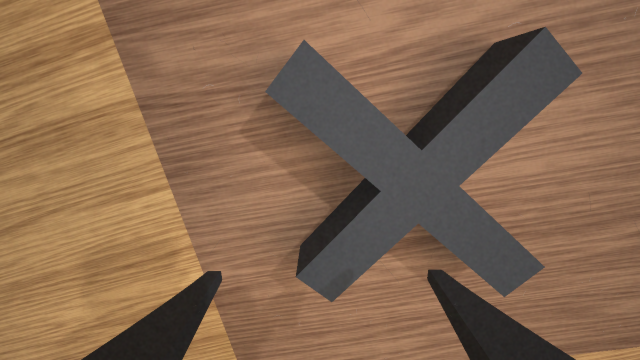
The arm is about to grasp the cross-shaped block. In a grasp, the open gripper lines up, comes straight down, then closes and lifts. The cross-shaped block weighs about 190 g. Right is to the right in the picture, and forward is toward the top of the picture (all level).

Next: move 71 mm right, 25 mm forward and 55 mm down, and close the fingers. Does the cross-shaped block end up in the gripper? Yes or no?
No

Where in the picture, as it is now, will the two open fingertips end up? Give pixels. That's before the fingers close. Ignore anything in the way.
(390, 167) and (529, 166)

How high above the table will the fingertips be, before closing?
10 mm
